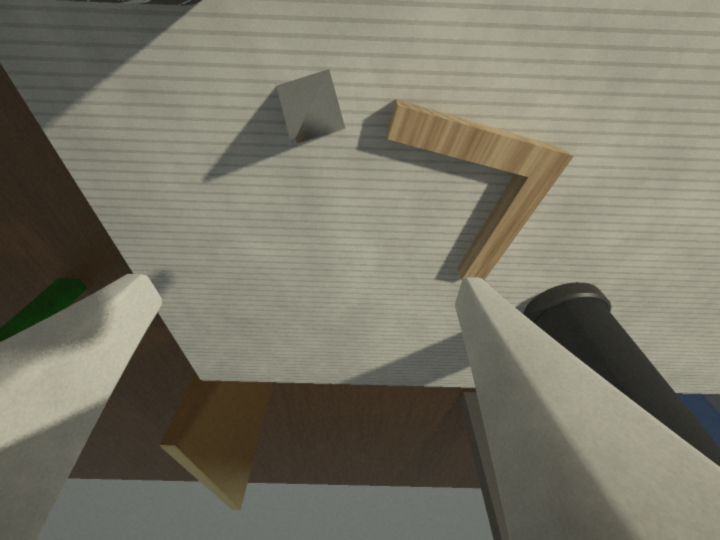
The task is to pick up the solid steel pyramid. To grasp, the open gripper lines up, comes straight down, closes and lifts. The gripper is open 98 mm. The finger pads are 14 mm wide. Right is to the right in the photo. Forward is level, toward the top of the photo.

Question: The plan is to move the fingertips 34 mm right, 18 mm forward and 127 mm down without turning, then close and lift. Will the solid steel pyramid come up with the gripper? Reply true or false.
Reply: false
